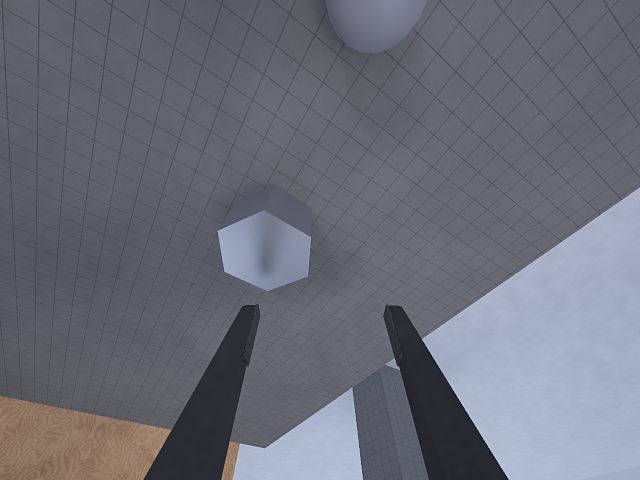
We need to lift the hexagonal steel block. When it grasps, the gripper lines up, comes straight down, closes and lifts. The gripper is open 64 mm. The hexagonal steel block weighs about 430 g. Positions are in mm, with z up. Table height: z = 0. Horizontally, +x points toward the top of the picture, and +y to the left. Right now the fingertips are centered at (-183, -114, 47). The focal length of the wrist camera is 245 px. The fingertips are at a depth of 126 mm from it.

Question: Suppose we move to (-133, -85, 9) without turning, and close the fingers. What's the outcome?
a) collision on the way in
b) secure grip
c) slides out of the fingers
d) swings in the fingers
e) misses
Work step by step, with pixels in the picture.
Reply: Open fingertips: (203, 187) and (325, 189)
Their height above the table: 9 mm
Way in: clear.
The fingers overlap it by 23 mm from their tips.
They meet a corner or a slope.
That's too steep for friction to hold.
Answer: c

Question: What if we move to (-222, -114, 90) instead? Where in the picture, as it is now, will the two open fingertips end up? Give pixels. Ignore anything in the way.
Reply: (253, 441) and (393, 440)

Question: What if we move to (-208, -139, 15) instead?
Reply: (310, 295) and (404, 295)
